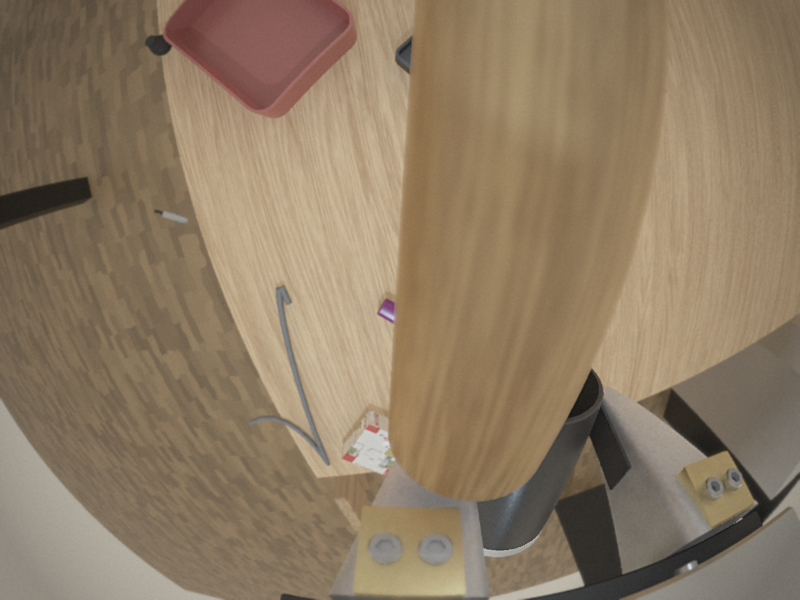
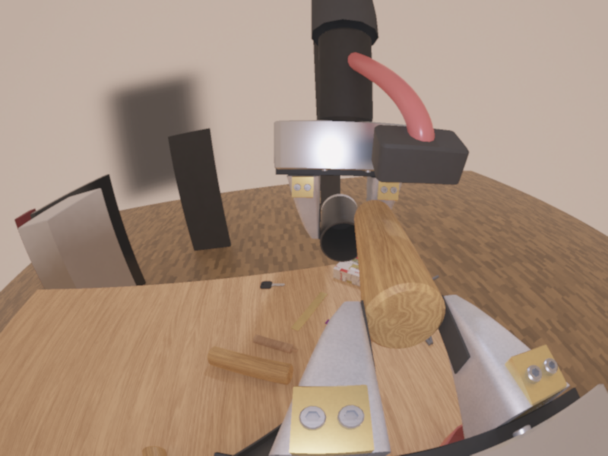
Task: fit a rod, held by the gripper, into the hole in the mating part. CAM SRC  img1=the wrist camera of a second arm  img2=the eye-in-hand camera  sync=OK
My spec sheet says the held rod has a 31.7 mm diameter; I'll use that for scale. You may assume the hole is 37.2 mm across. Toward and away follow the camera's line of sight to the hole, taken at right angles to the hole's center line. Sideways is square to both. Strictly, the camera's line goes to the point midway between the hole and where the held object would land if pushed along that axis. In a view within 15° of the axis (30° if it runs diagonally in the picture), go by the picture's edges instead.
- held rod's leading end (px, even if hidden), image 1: (465, 438)
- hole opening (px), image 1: (536, 376)
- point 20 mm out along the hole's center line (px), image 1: (549, 310)
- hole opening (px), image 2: (343, 242)
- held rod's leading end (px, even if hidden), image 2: (373, 218)
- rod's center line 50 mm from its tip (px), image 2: (381, 241)
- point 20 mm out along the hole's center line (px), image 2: (344, 255)
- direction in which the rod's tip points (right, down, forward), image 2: [0.15, -0.32, 0.93]
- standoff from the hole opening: 0.21 cm
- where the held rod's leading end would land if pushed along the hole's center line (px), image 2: (373, 217)
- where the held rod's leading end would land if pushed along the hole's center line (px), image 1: (464, 445)
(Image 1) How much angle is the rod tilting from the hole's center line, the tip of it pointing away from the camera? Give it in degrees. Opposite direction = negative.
5
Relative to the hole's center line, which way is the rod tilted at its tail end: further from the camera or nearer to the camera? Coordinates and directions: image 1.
nearer
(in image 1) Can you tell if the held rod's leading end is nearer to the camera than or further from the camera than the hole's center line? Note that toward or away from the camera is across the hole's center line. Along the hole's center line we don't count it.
nearer
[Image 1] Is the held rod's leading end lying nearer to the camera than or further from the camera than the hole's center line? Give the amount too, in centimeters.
nearer, 3.11 cm
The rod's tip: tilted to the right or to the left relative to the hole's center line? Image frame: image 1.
left
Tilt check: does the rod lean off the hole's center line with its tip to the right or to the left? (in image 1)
left
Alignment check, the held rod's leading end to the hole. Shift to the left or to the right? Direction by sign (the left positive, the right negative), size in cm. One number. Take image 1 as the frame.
-1.34
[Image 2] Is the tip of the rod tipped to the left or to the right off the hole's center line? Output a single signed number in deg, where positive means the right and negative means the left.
2
